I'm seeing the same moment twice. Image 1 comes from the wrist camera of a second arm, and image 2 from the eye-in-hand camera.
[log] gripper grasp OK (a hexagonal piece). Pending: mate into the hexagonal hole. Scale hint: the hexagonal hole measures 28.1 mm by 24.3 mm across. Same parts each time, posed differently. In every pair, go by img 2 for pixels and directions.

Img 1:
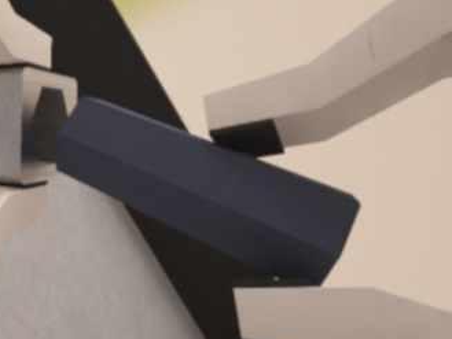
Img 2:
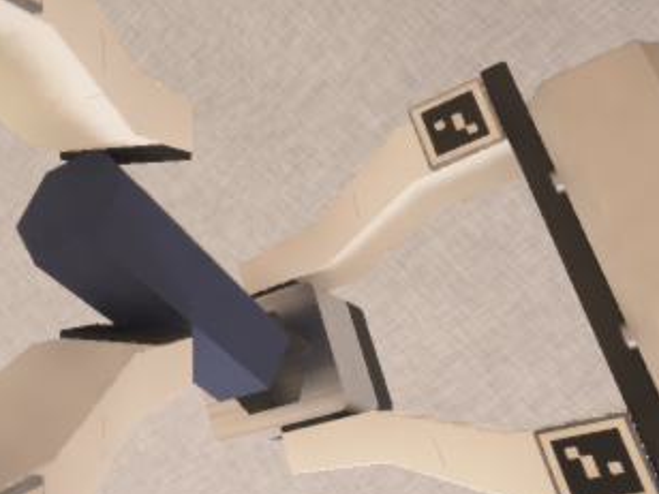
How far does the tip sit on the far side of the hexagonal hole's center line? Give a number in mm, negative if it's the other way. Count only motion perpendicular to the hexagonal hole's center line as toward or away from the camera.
2.1
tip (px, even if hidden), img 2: (242, 354)
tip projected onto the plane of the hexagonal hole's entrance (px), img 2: (255, 357)

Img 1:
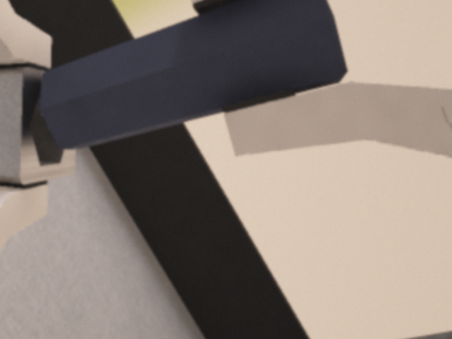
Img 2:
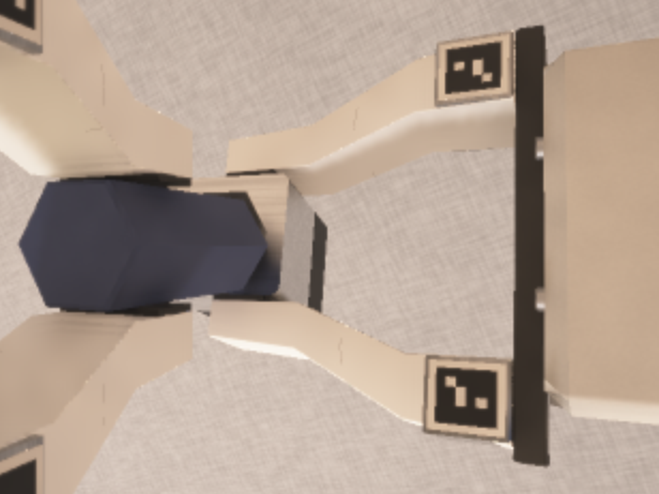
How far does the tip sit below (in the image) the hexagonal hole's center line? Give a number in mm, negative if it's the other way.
4.6
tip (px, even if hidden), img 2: (220, 244)
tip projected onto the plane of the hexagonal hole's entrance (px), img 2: (225, 248)

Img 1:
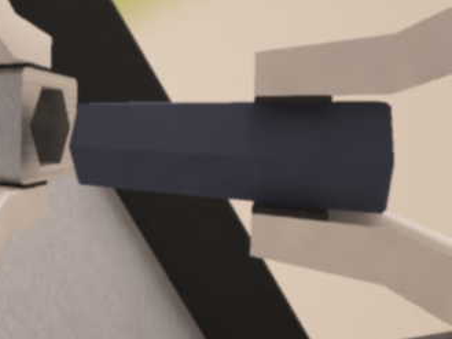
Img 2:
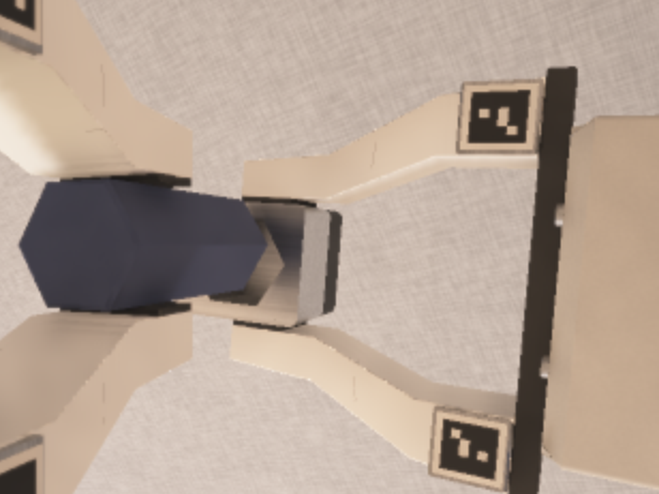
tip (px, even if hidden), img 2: (220, 244)
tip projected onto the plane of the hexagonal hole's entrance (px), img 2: (235, 244)

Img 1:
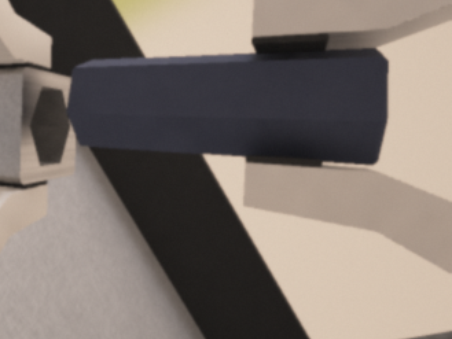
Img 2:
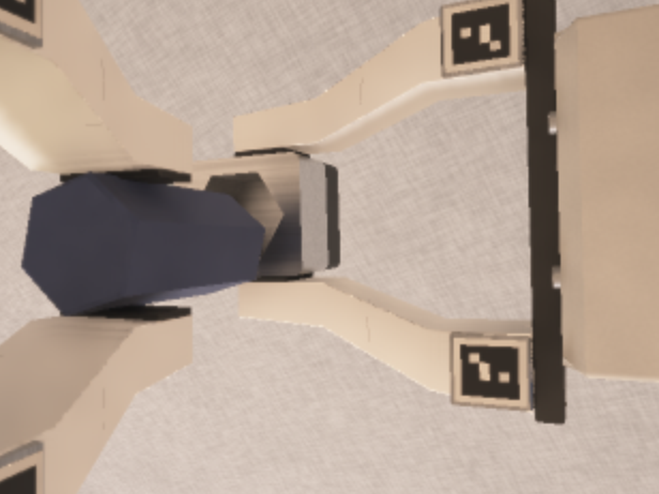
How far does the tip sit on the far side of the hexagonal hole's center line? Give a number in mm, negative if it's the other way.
0.2
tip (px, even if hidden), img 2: (220, 244)
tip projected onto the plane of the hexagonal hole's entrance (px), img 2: (234, 244)
